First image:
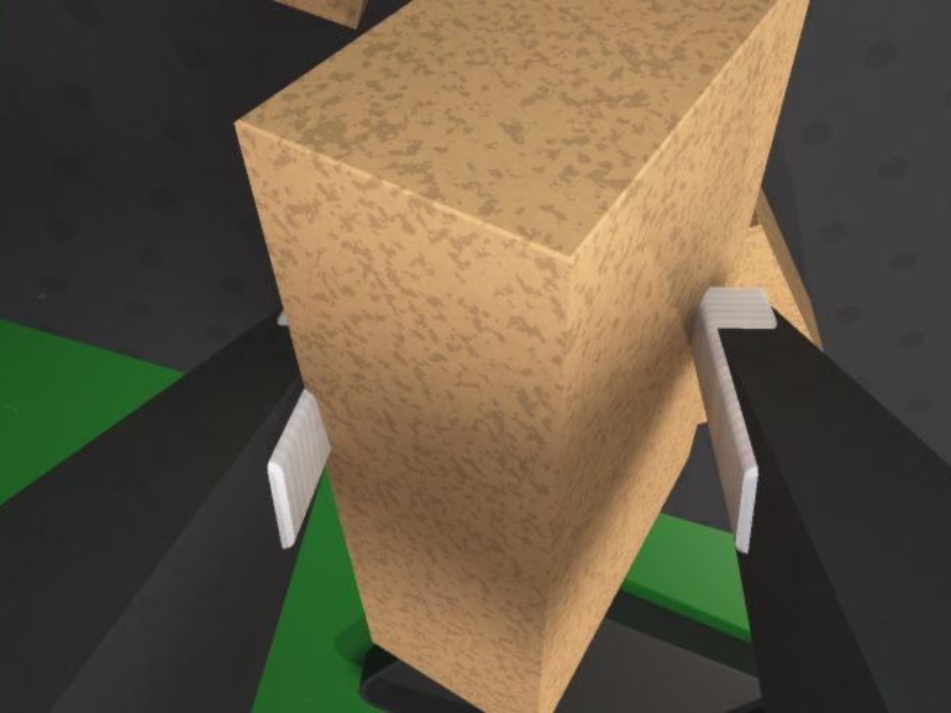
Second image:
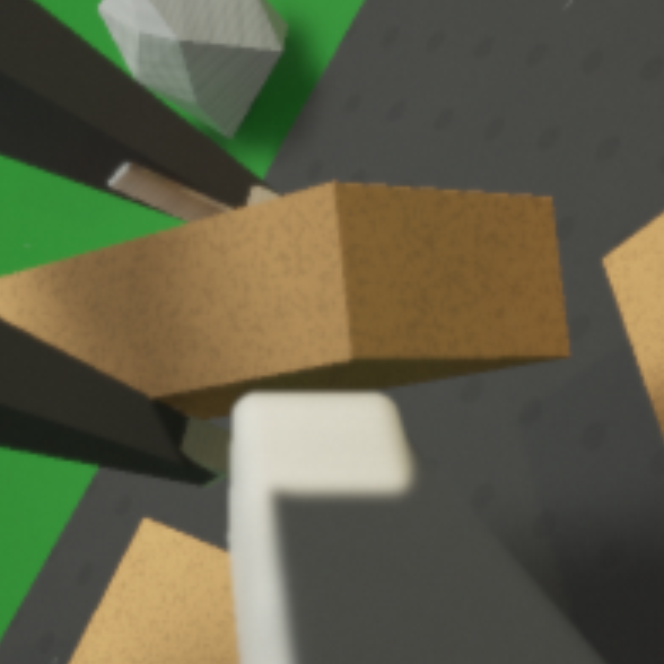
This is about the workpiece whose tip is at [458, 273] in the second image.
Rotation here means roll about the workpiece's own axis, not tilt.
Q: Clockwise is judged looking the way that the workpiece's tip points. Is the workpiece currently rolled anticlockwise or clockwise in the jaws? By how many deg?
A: clockwise, 28 deg
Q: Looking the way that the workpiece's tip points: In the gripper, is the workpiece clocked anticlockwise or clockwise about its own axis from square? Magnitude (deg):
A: clockwise, 28 deg
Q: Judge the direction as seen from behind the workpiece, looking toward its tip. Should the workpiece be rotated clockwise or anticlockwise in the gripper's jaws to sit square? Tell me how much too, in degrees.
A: anticlockwise, 28 deg
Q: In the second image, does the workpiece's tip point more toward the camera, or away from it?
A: toward
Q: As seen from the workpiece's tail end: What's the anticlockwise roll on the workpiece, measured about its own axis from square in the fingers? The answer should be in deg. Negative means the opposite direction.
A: -28
